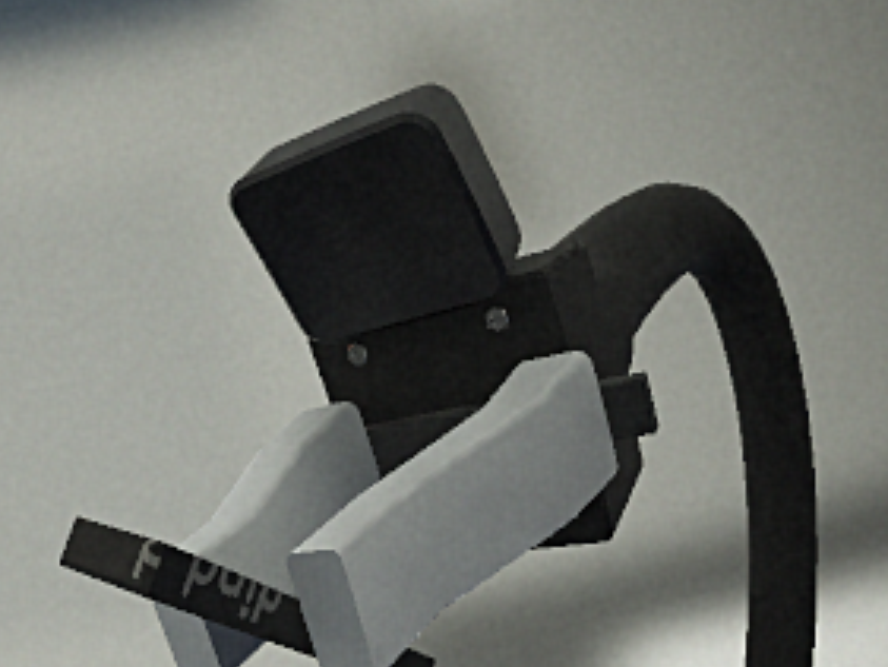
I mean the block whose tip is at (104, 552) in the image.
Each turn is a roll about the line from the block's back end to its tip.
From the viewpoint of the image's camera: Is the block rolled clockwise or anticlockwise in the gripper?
Clockwise
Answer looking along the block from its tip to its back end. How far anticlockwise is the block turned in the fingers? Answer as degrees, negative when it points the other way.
-18
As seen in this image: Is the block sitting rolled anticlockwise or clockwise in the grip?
Clockwise
